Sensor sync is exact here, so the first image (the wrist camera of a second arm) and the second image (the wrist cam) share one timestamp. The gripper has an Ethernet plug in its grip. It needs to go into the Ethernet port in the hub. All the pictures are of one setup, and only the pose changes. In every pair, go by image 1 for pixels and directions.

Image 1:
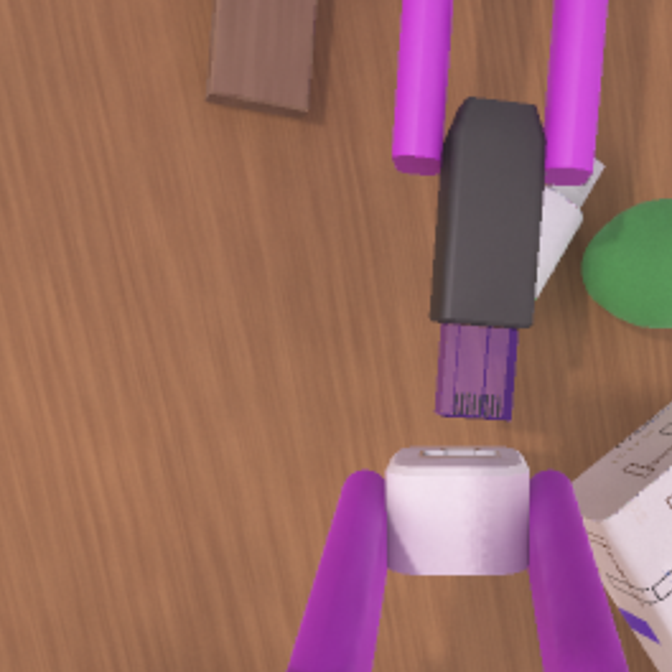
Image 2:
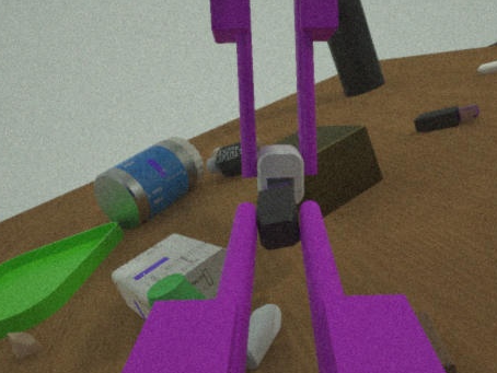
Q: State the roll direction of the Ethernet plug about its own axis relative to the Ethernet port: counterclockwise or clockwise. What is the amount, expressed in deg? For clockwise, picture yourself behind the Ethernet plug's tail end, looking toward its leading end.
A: Counterclockwise, 10°

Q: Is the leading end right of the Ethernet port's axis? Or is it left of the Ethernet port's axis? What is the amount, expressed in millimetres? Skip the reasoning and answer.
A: Right, 2 mm

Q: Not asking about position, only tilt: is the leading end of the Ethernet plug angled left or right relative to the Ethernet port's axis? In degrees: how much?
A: Left, 4°
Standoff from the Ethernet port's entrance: 6 mm

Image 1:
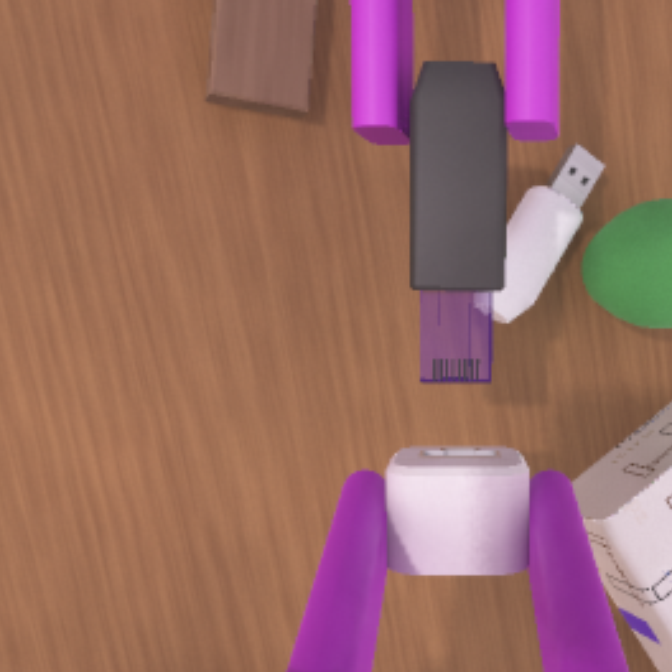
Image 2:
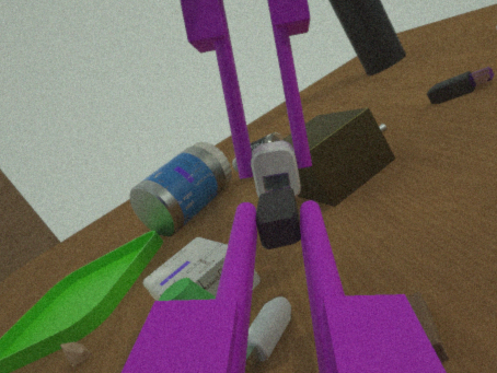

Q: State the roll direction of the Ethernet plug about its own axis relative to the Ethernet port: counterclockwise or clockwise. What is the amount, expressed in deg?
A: Counterclockwise, 3°

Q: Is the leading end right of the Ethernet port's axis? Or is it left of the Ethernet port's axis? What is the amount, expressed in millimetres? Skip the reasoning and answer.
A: Left, 1 mm

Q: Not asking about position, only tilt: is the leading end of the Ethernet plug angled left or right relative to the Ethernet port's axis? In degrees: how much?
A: Left, 1°
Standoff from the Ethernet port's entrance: 12 mm

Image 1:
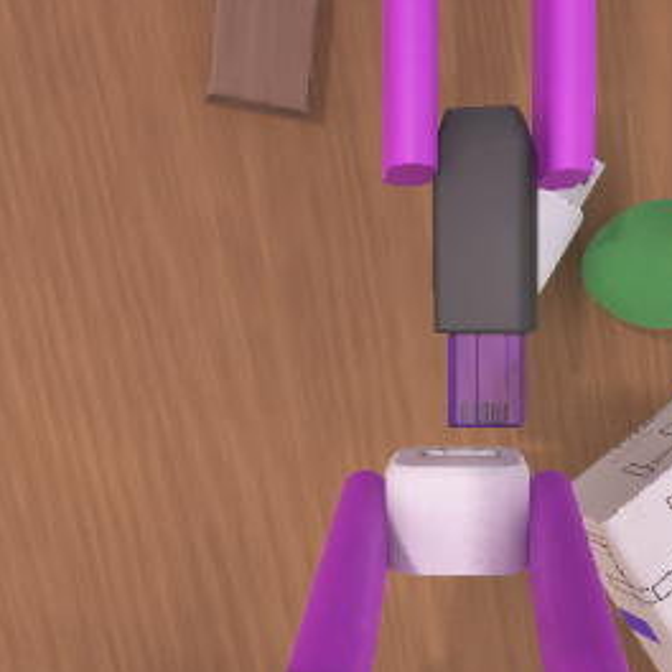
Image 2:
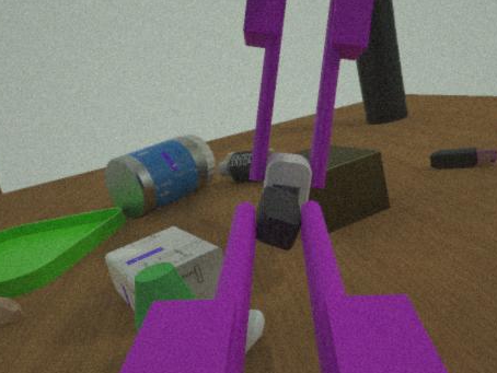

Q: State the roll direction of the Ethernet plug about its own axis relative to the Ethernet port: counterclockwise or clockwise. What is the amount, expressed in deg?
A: Clockwise, 12°

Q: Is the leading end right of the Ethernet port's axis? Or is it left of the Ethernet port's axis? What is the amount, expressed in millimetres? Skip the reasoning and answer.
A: Right, 5 mm

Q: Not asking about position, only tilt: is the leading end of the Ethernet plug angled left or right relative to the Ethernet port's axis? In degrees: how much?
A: Right, 1°
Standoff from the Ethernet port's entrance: 5 mm

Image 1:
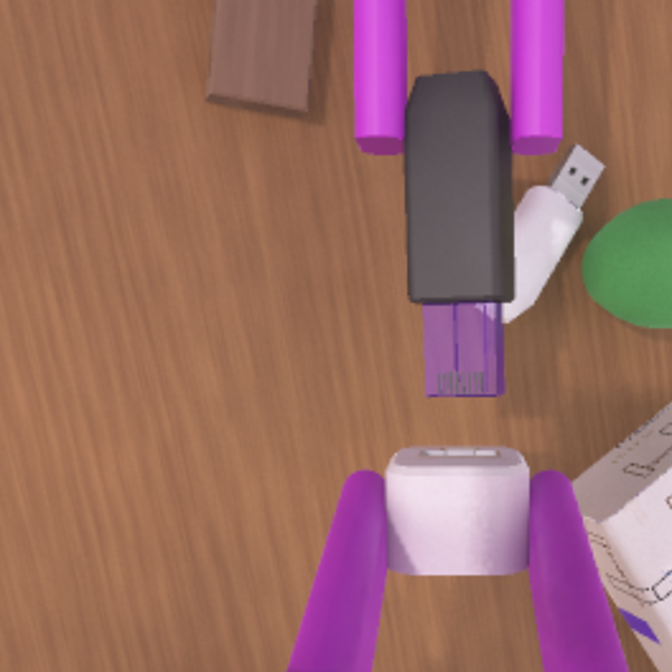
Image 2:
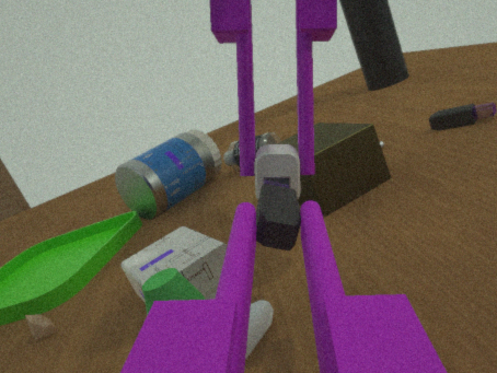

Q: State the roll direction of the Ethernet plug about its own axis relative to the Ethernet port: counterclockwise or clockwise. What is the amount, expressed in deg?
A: Clockwise, 14°

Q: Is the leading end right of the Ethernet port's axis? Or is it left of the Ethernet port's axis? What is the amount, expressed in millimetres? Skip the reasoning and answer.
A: Right, 1 mm

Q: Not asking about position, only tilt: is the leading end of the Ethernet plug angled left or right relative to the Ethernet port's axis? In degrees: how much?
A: Right, 2°
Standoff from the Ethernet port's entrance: 10 mm

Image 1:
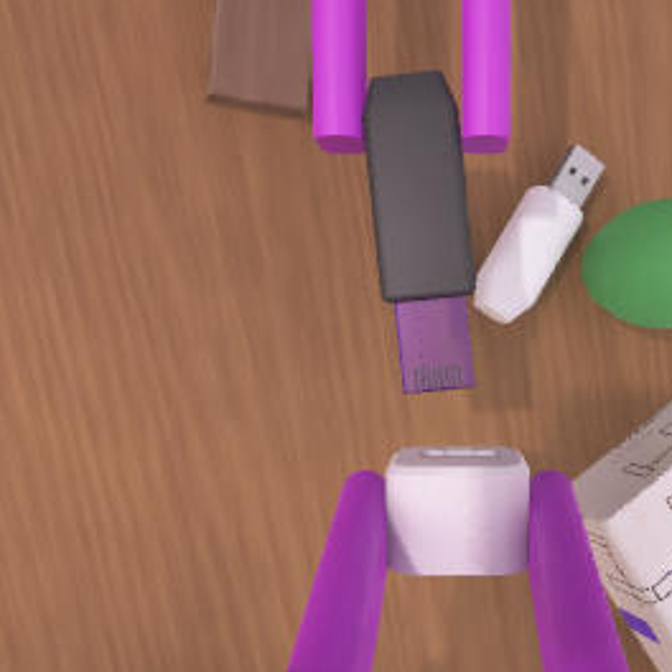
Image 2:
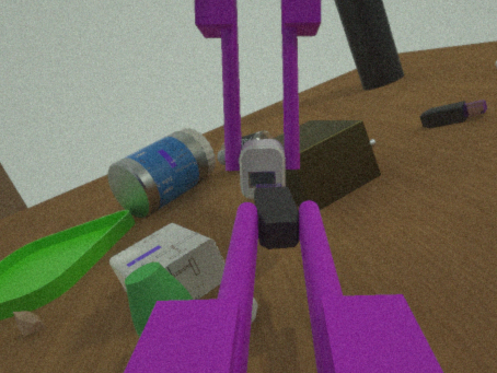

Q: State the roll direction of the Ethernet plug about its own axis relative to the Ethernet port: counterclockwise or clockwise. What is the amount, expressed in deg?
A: 0°

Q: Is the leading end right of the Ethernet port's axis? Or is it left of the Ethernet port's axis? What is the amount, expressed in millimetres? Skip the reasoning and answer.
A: Left, 3 mm

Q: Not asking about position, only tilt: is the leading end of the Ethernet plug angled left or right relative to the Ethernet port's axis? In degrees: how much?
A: Right, 6°
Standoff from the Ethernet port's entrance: 10 mm

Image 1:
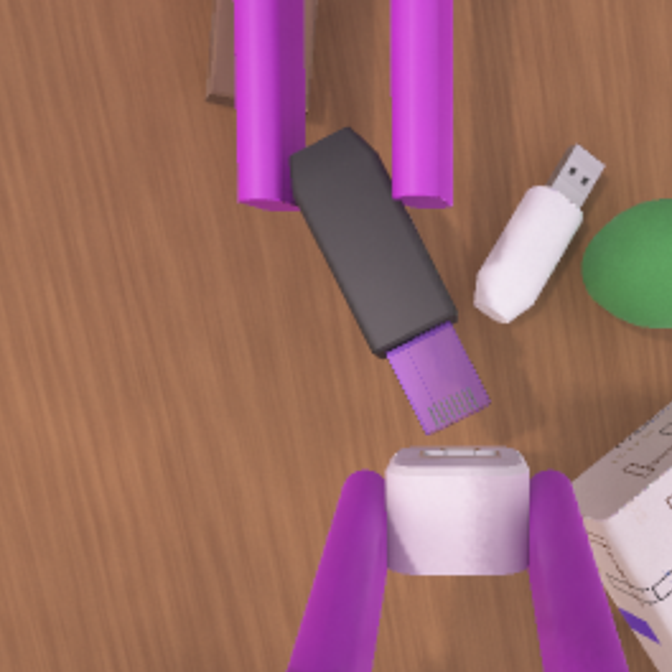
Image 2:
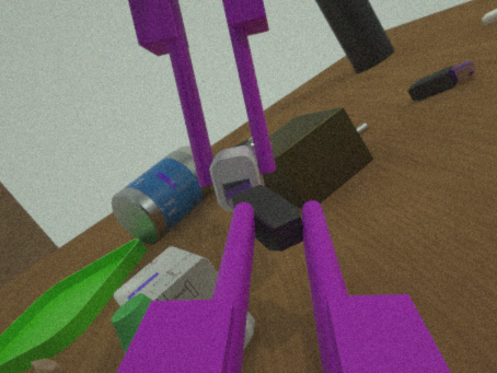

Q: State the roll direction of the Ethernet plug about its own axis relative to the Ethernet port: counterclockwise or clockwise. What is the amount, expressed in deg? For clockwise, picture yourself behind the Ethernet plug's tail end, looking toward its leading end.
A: 0°

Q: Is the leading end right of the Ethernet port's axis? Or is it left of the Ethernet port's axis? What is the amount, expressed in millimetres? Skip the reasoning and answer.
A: 0 mm

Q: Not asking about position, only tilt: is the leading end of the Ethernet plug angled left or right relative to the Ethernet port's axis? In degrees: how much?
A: Right, 27°
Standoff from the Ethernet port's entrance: 6 mm
